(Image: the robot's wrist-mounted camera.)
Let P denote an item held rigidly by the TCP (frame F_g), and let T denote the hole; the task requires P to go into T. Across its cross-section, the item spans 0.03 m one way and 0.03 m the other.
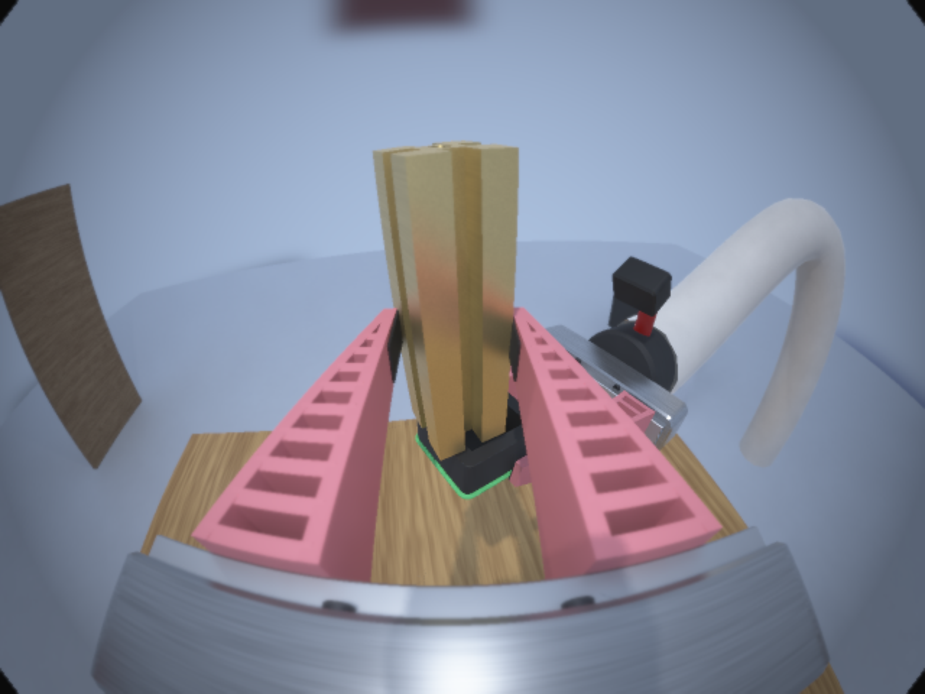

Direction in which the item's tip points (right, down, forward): [0.03, 0.79, 0.61]
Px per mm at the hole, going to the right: 2.2
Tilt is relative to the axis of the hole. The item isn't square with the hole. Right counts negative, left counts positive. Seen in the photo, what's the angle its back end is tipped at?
3.5°
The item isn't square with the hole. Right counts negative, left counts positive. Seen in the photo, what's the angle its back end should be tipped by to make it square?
-3.5°
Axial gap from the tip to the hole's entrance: 4 mm
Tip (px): (457, 422)
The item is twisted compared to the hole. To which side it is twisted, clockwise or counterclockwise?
Clockwise
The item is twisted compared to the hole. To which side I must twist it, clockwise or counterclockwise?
Counterclockwise
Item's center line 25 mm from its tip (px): (454, 380)
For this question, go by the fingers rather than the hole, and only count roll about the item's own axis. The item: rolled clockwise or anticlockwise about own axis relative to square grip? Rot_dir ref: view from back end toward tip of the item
Anticlockwise
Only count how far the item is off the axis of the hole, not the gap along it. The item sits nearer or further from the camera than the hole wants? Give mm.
Nearer, 9 mm.
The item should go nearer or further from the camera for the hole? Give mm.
Further, 9 mm.
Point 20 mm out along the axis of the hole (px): (482, 381)
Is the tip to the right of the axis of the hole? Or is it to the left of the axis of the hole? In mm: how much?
10 mm left
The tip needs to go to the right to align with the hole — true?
Yes
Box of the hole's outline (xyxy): [432, 385, 526, 451]
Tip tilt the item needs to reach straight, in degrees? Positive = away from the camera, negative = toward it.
-4.3°
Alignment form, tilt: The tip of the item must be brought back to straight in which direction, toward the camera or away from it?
The tip must be brought back 4.3° toward the camera.
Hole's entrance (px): (479, 415)
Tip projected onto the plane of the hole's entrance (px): (456, 427)
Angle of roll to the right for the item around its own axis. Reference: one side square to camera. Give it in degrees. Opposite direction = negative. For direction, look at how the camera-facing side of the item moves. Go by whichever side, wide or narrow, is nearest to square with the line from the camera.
23.7
